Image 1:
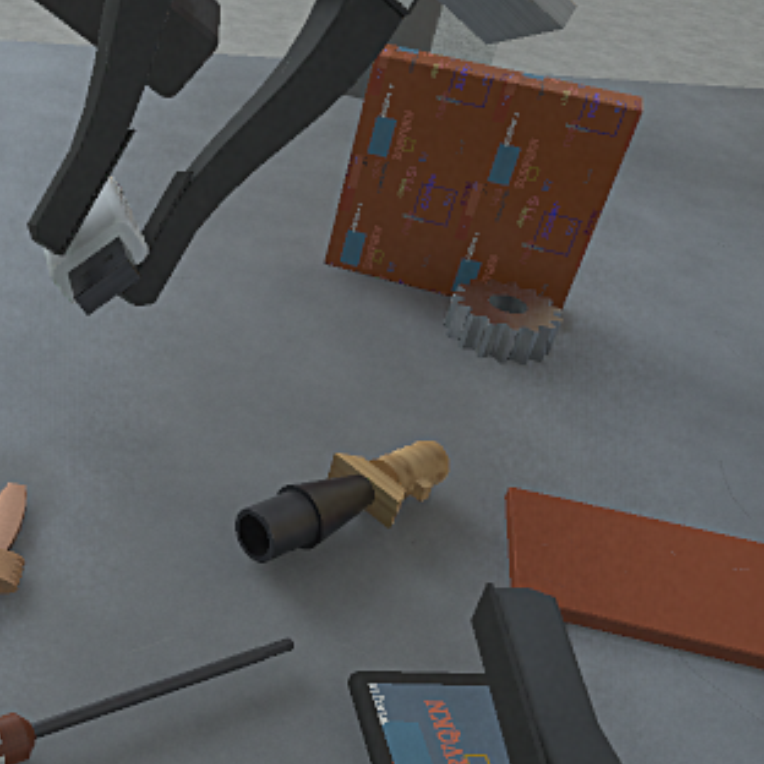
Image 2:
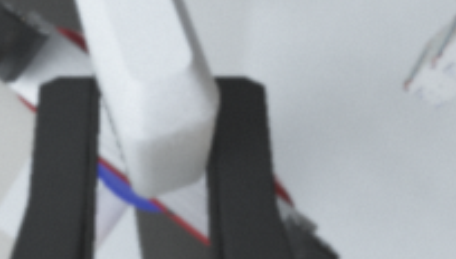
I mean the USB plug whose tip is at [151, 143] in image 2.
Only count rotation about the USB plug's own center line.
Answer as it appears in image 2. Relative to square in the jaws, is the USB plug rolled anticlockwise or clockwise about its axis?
anticlockwise

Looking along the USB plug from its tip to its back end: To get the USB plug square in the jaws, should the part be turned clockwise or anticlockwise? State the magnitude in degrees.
19° anticlockwise

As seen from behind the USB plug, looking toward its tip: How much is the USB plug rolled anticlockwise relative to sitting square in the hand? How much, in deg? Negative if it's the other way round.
+19

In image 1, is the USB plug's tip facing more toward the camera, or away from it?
toward

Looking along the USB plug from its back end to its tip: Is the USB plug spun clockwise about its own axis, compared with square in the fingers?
no
